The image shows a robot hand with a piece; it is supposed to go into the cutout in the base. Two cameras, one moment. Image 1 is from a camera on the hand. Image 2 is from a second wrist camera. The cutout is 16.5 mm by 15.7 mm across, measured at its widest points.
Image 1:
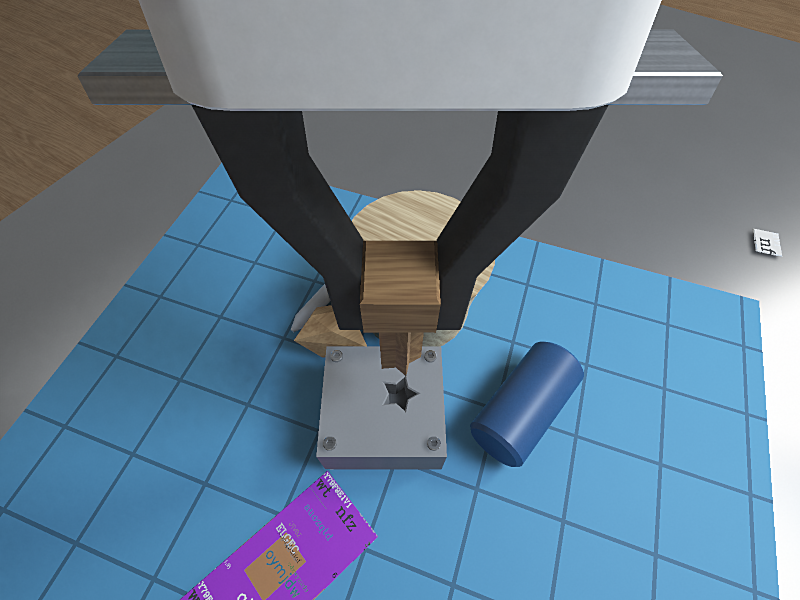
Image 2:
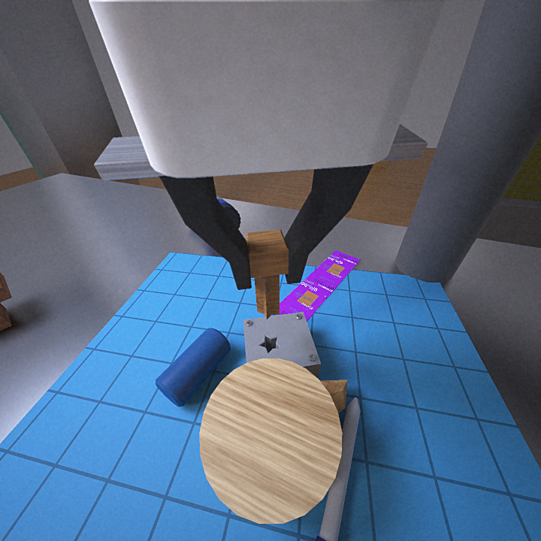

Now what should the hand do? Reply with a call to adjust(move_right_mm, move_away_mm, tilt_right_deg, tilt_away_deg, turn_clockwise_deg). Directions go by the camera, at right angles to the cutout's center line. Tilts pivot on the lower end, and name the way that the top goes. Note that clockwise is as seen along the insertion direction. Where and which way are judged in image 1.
adjust(0.0, -0.1, 0, 0, 0)
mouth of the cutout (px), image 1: (399, 393)
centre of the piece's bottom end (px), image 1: (399, 357)
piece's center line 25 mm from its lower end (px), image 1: (399, 327)
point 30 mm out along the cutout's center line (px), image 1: (399, 368)
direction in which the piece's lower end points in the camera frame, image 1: [0.00, 0.52, 0.86]
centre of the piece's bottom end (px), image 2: (268, 310)
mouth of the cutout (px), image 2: (270, 343)
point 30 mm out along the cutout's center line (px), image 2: (269, 320)
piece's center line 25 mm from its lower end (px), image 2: (267, 285)
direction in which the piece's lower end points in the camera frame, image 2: [0.03, 0.77, 0.64]
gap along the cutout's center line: 41 mm
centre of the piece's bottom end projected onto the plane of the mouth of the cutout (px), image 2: (270, 343)
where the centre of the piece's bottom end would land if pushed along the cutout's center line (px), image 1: (399, 393)
